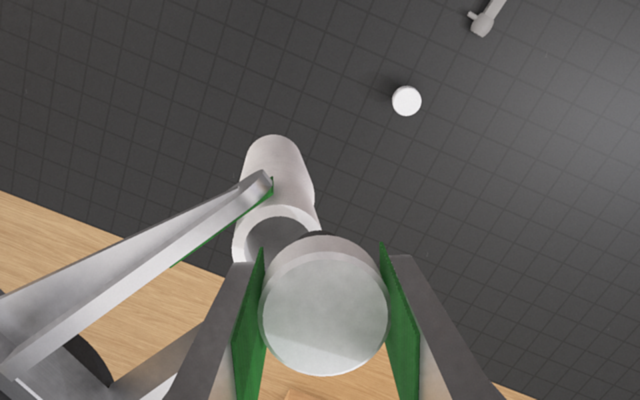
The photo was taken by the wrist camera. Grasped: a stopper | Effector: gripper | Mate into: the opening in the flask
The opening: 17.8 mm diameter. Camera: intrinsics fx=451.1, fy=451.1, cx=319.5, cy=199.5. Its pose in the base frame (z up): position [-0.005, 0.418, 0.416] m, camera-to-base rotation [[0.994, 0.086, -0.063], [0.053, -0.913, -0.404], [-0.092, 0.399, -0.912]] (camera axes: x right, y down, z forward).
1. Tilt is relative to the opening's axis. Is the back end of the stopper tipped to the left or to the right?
left
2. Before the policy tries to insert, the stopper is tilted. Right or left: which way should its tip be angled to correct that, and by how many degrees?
Left, 3.3 degrees
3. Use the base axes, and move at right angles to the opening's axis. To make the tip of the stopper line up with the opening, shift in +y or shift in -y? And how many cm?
0.10 cm -y
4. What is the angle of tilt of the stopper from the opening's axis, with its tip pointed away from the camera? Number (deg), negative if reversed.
3.8
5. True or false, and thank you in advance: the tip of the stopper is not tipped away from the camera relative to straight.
False
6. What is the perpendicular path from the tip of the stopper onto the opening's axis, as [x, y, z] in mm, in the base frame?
[-9.0, -1.0, 1.9]
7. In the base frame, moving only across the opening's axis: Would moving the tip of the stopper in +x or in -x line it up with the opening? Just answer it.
-x
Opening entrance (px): [279, 249]
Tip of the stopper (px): [318, 257]
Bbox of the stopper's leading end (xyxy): [290, 230, 346, 283]
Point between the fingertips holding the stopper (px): [323, 286]
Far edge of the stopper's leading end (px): [322, 283]
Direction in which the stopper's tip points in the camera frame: [-0.04, -0.21, 0.98]
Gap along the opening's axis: 0.78 cm
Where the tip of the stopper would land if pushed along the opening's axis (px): [315, 245]
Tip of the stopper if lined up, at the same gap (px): [279, 261]
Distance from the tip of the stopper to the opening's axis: 0.93 cm
